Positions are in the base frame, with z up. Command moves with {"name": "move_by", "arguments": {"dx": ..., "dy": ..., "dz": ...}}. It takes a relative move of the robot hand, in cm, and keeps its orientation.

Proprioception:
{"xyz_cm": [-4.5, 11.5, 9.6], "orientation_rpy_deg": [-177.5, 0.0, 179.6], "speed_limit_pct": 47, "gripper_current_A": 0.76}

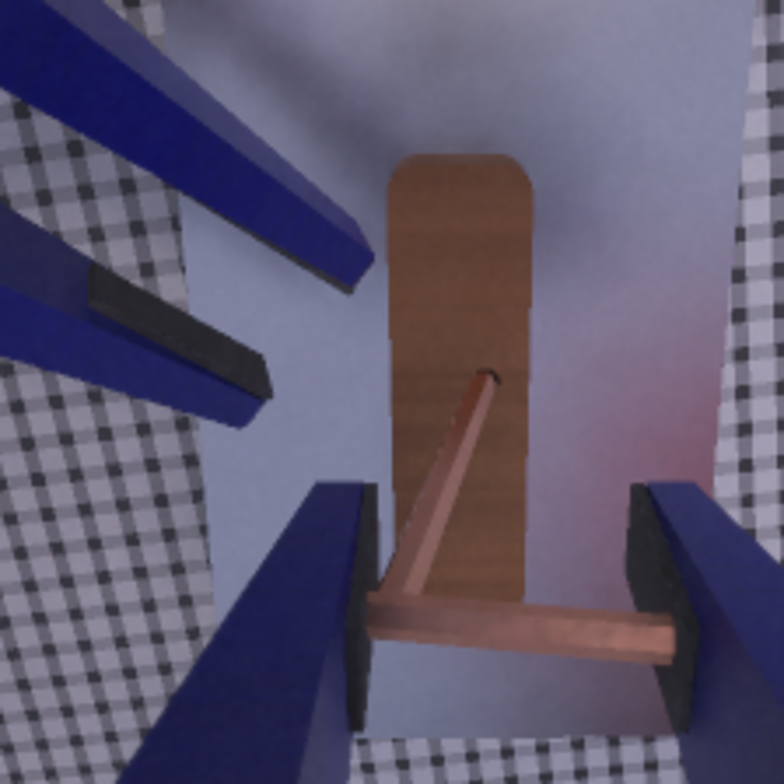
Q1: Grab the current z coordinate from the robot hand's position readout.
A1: 9.6 cm
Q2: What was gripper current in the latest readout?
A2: 0.76 A
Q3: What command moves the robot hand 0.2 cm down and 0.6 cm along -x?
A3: {"name": "move_by", "arguments": {"dx": -0.6, "dy": 0.0, "dz": -0.2}}
